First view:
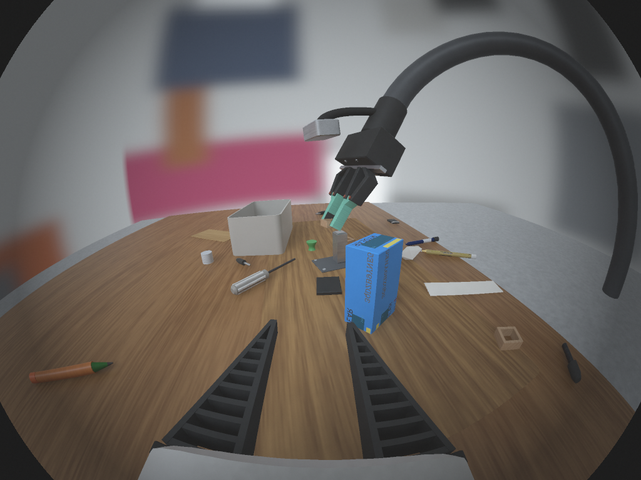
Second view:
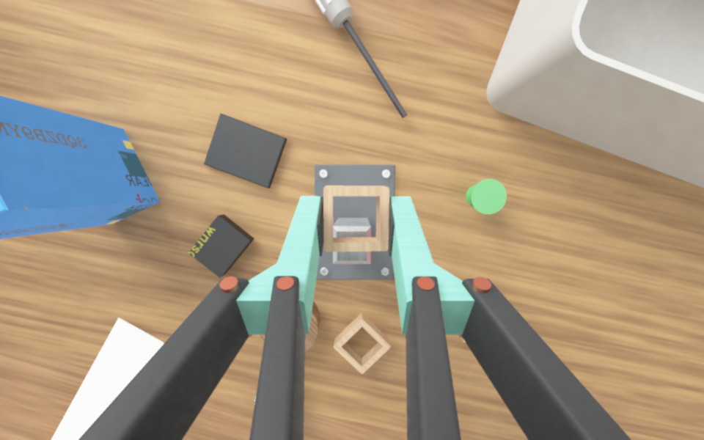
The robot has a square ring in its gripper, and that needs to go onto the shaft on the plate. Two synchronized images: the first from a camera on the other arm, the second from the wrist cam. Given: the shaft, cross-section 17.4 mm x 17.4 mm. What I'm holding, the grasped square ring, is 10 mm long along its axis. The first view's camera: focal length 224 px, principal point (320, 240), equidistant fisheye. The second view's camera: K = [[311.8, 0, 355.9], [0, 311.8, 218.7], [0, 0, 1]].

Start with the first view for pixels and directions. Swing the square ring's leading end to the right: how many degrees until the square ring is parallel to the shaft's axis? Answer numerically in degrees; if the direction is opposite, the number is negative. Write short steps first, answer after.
Leading end at (330, 226)
10 mm back along its center line: (330, 219)
If it were straight, that would be at (330, 219)
The difference has a component of 0.1 px to the right
At about 0.66 px/mm, that's 0.1 / 0.66 = 0.2 mm
Its back end leans asin(0.2 / 10) = 1° that way, so its leading end points to the left
Final answer: 1

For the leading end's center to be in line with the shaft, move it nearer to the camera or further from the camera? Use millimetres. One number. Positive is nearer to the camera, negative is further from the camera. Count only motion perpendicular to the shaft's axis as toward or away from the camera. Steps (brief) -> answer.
Leading end at (330, 226), shaft at (339, 231)
Gap along the axis ≈ 10.4 mm
Pushed straight on, it lands at (331, 232)
Its miss has a component of 0.9 px nearer to the camera
Scale that way ≈ 0.19 px/mm
Offset = 0.9 / 0.19 = 4.7 mm
Final answer: -4.7
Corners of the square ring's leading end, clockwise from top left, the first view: (320, 225), (334, 224), (341, 227), (326, 228)
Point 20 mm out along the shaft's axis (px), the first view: (339, 219)
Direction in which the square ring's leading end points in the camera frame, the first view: [0.01, 0.97, 0.23]
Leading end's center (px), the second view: (354, 216)
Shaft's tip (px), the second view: (351, 246)
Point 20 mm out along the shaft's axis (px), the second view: (350, 255)
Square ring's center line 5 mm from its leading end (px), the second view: (355, 217)
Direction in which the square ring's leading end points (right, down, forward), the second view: [-0.07, -0.14, 0.99]
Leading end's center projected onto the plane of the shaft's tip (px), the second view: (354, 214)

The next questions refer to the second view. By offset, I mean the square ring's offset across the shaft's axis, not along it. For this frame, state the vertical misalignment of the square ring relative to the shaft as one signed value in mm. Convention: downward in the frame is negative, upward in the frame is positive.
+14.3 mm

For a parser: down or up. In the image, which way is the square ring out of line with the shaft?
up
